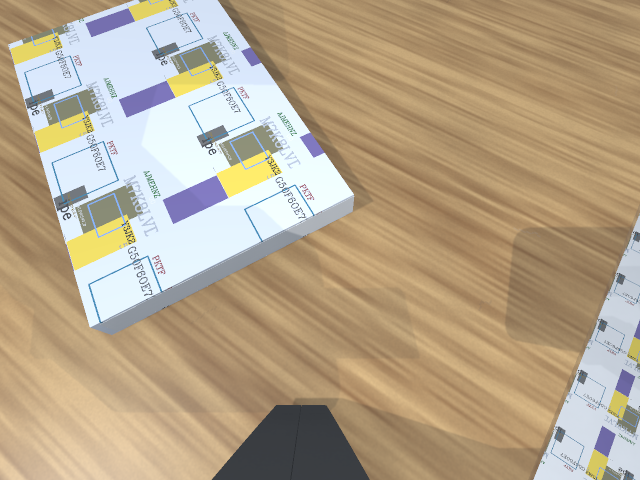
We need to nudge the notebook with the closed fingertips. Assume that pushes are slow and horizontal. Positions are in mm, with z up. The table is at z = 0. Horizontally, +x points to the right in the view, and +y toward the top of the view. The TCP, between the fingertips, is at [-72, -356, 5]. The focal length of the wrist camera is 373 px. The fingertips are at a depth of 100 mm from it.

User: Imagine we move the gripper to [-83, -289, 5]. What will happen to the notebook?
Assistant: It slides, and turns counterclockwise by about 5° (seen from above).

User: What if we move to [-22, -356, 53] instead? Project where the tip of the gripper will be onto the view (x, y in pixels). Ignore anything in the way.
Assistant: [623, 409]

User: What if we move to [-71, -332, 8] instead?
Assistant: [305, 317]

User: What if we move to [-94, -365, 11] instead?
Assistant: [209, 451]

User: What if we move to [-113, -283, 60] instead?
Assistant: [101, 39]
